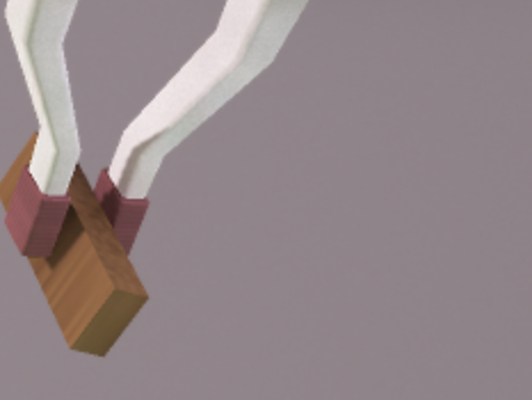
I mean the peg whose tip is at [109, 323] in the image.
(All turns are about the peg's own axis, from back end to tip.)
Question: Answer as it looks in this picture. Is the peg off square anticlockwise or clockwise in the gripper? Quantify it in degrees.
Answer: 14° clockwise
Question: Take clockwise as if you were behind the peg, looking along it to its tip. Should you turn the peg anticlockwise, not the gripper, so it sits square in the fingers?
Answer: No
